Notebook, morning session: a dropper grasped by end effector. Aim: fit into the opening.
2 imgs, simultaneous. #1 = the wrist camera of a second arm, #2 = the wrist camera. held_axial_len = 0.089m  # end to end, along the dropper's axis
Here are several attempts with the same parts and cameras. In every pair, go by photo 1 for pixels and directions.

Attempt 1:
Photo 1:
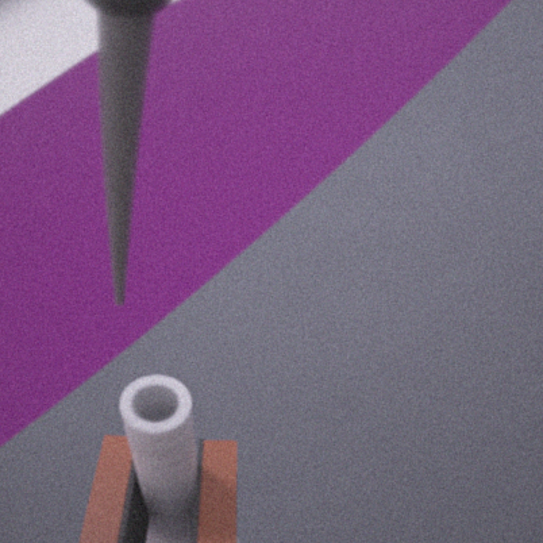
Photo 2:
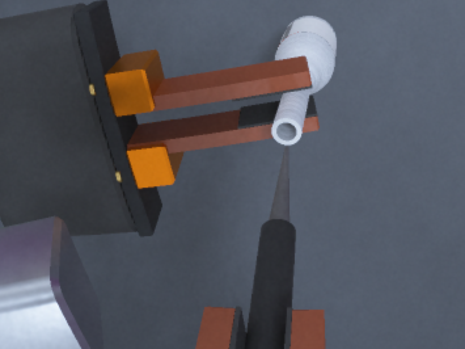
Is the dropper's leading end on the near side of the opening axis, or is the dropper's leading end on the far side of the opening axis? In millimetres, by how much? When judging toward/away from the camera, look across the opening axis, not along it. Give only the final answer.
3.2 mm to the far side
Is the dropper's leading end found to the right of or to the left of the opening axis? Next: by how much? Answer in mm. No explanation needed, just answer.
2.3 mm left

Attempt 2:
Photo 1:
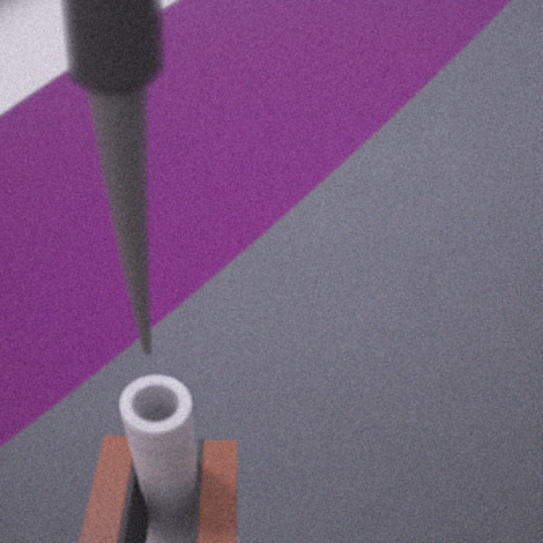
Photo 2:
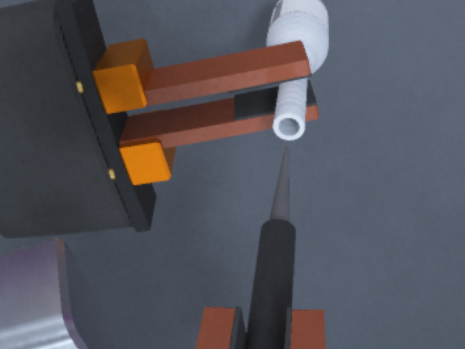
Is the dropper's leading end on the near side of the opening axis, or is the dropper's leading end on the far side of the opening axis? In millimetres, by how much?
0.0 mm
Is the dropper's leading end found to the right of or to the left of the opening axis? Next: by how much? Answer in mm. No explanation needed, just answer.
0.0 mm
